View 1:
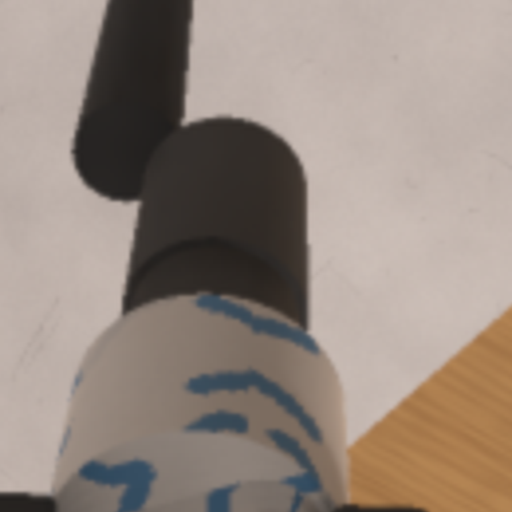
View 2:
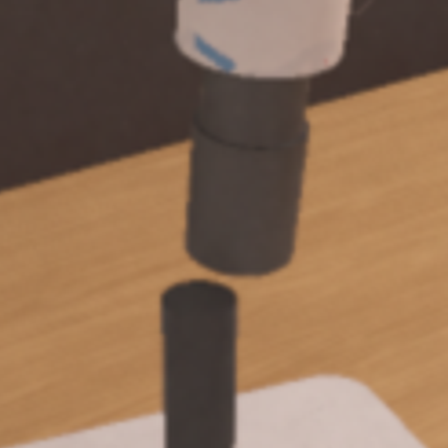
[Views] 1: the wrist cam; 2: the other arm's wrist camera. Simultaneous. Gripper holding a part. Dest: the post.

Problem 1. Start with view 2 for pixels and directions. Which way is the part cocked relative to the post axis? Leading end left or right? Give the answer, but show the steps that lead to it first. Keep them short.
Leading end at (239, 248)
30 mm back along its center line: (258, 55)
If it were straight, that would be at (242, 49)
The difference has a component of 15.4 px right
At about 7.41 px/mm, that's 15.4 / 7.41 = 2.1 mm
Its rear end leans asin(2.1 / 30) = 4° that way, so its leading end points left
Final answer: Left
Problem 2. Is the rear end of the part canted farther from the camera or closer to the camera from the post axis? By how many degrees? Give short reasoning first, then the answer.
If it were straight, the part would be seen about 63° from end-on
It's seen about 59° from end-on
Its rear end leans 63 - 59 = 4° closer to the camera, so its leading end points farther from the camera
Final answer: Closer, 4°
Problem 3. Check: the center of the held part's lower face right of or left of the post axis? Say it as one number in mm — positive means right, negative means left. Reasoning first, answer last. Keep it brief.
Leading end at (239, 248), post at (199, 298)
Gap along the axis ≈ 3.5 mm
Pushed straight on, it lands at (238, 269)
Its miss has a component of 39.2 px right
Scale that way ≈ 6.76 px/mm
Offset = 39.2 / 6.76 = 5.8 mm
Final answer: 5.8
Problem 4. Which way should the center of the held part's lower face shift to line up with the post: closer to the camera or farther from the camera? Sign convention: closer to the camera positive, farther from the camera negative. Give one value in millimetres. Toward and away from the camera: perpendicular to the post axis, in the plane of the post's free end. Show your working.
View 2: leading end at (239, 248), post at (199, 298)
View 1: leading end at (225, 187), post at (126, 152)
Let g be the gap along the axis, d the offset away from view 2's camera, and s the offset to the right in view 2
s ≈ 5.8 mm
In view 2 it looks 7.3 mm out along the axis: 0.87 g + 0.49 d - 0.01 s = 7.3
In view 1 it looks 10.4 mm across the axis (right is positive): 0.85 d + 0.52 s = 10.4
Solving: g = 3.6 mm, d = 8.7 mm
Final answer: 8.7
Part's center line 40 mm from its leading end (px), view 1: (201, 489)
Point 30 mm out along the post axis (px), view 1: (99, 318)
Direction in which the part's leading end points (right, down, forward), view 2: [-0.06, 0.80, 0.59]
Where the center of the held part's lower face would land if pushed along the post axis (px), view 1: (225, 170)
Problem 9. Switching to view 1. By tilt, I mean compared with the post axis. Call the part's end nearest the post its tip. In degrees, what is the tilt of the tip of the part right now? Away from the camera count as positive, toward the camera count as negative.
-5°
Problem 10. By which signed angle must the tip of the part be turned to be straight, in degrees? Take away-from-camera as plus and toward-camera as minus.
+5°
